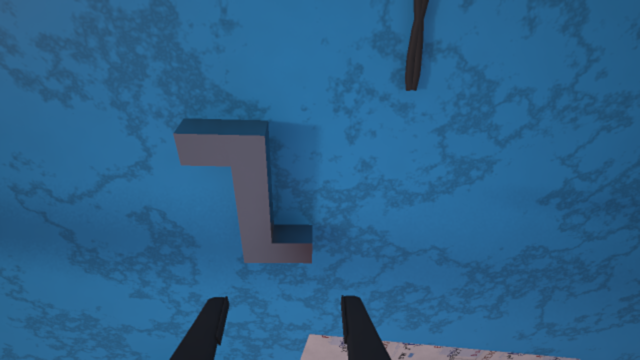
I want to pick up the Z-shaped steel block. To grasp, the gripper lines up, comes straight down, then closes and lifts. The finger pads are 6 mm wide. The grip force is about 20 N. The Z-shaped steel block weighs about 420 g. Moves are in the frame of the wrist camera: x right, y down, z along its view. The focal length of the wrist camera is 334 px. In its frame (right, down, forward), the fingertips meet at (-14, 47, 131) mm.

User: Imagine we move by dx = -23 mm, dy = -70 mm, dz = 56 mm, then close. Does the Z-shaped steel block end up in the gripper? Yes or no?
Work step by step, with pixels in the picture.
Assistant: Open fingertips: (214, 139) and (293, 139)
Their height above the table: 5 mm
Way in: a finger hits the Z-shaped steel block at (209, 155).
Answer: No

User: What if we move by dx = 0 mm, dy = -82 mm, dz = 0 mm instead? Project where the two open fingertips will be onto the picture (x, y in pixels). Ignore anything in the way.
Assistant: (228, 91) and (340, 92)

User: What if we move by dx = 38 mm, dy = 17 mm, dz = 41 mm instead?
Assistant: (324, 303) and (409, 303)

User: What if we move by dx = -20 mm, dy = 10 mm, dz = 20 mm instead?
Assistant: (196, 306) and (294, 305)

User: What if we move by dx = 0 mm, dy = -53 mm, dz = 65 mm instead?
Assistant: (258, 169) and (334, 169)

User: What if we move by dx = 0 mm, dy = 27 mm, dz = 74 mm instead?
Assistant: (261, 301) and (333, 300)

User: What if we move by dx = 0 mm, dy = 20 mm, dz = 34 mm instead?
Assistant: (247, 315) and (336, 314)
